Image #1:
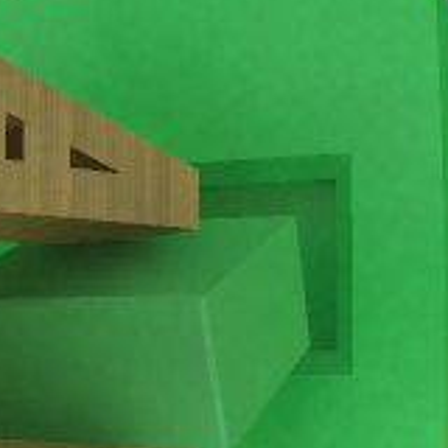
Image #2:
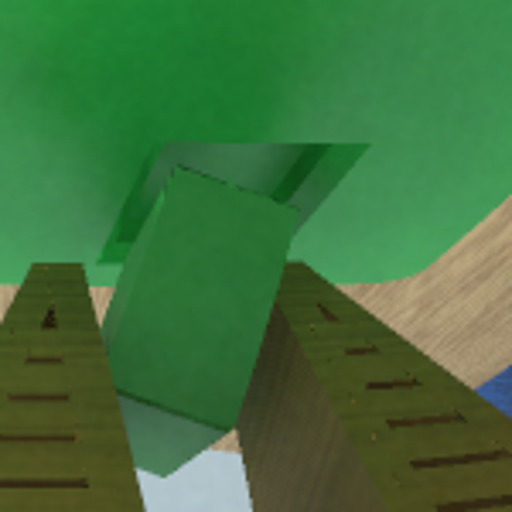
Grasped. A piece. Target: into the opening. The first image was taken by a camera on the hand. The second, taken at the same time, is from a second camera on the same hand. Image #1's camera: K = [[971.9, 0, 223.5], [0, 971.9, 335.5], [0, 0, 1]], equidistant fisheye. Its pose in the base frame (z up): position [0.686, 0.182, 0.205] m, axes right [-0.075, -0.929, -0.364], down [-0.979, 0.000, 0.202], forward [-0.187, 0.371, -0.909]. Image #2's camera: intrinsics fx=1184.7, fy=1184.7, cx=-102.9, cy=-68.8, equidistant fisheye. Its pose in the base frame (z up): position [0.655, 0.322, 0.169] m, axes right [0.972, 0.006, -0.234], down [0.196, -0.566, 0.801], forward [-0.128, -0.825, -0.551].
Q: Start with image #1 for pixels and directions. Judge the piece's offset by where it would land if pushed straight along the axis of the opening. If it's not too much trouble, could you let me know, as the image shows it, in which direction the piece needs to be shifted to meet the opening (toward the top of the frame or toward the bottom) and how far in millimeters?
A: Toward the top of the frame, 1.4 mm
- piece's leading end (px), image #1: (176, 282)
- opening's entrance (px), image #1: (184, 267)
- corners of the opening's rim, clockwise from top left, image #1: (55, 193), (330, 175), (331, 352), (54, 350)
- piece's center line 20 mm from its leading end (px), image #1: (67, 370)
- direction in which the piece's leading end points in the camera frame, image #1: [0.35, -0.37, 0.86]
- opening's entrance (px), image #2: (220, 211)
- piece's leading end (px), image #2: (206, 233)
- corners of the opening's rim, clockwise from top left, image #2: (172, 151), (343, 152), (257, 258), (115, 258)
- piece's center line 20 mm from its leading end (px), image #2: (139, 428)
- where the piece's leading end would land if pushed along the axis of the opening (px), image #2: (204, 212)
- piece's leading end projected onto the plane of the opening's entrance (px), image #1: (185, 283)
